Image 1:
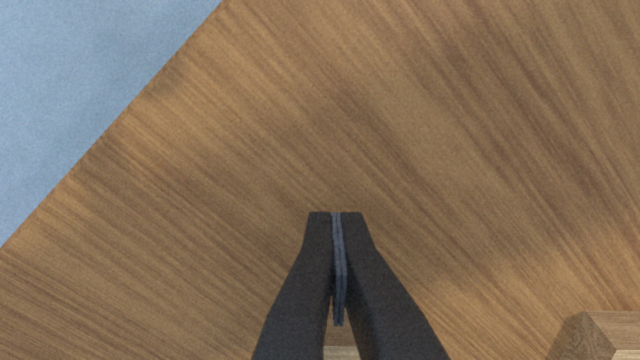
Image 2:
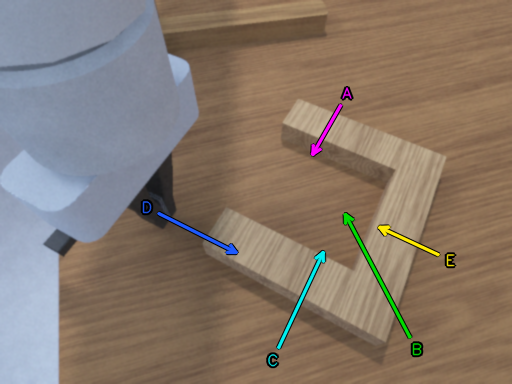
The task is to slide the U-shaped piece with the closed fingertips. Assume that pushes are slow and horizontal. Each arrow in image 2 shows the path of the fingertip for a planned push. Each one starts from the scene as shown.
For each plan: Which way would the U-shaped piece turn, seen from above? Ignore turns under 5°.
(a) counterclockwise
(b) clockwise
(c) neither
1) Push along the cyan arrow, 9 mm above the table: c
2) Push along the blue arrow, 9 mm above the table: a
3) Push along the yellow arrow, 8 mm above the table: c
